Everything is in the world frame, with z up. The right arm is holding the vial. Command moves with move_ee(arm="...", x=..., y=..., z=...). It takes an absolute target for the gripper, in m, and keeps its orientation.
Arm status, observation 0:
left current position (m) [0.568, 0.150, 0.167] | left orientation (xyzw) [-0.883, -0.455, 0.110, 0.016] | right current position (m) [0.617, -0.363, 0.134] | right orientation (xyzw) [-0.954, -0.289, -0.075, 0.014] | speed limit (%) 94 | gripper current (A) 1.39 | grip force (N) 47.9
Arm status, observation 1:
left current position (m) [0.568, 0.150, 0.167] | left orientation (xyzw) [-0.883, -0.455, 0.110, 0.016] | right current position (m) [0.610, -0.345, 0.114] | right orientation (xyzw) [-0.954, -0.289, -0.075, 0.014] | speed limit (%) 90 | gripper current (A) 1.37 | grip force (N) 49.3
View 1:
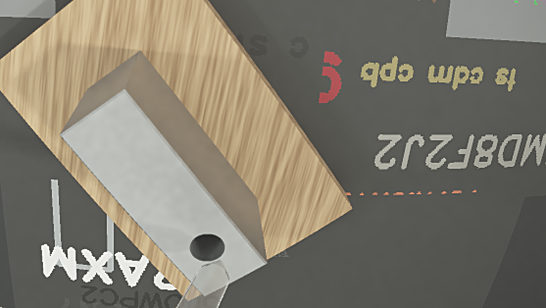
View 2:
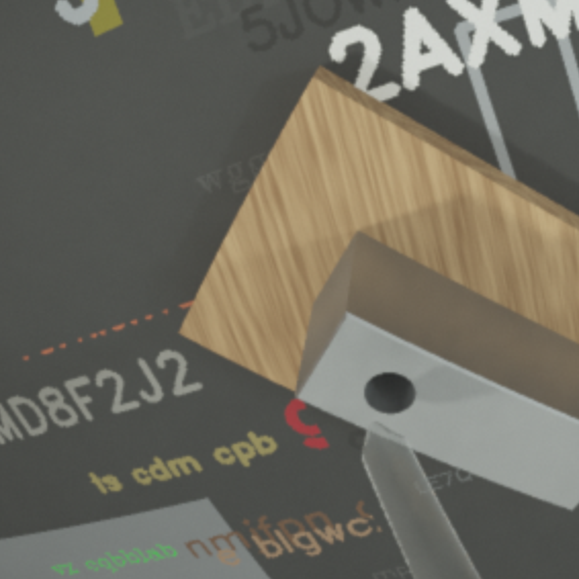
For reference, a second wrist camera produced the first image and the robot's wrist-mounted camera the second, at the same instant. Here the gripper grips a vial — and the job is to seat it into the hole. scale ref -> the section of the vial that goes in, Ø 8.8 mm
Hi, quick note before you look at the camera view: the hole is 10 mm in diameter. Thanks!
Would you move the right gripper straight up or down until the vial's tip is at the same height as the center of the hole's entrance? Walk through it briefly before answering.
Now at [0.610, -0.345, 0.114]
Move by [0.000, 0.000, -0.008]
x: 0.610 + 0.000 = 0.610
y: -0.345 + 0.000 = -0.345
z: 0.114 - 0.008 = 0.106
So: move_ee(arm="right", x=0.610, y=-0.345, z=0.106)
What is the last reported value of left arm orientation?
[-0.883, -0.455, 0.110, 0.016]
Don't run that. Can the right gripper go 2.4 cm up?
move_ee(arm="right", x=0.610, y=-0.345, z=0.138)
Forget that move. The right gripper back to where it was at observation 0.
move_ee(arm="right", x=0.617, y=-0.363, z=0.134)
